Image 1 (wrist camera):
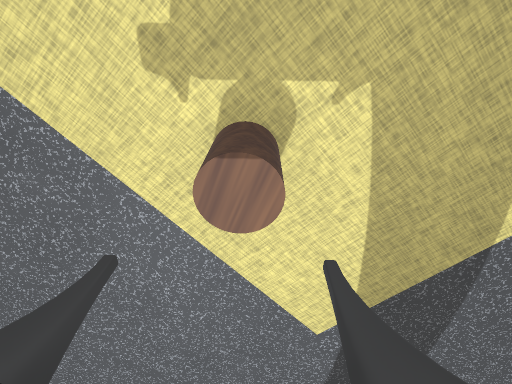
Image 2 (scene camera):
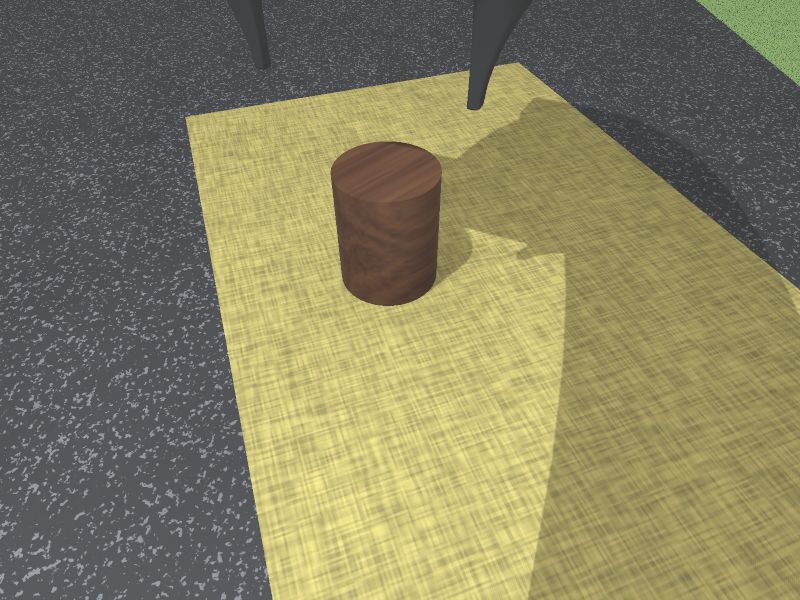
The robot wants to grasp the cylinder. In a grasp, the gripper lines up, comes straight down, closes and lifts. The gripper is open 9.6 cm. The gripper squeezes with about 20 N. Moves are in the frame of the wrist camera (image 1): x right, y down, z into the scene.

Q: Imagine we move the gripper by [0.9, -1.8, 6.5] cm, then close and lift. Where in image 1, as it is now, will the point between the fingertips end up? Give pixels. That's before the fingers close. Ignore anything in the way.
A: [244, 213]

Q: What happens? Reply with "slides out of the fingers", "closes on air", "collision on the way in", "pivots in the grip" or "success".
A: slides out of the fingers

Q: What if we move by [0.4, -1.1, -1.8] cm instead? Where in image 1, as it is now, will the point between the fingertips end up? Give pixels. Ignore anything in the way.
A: [223, 246]

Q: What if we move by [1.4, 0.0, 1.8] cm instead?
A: [251, 253]

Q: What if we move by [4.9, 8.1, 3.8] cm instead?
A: [309, 379]

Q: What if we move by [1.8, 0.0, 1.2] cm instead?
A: [259, 255]
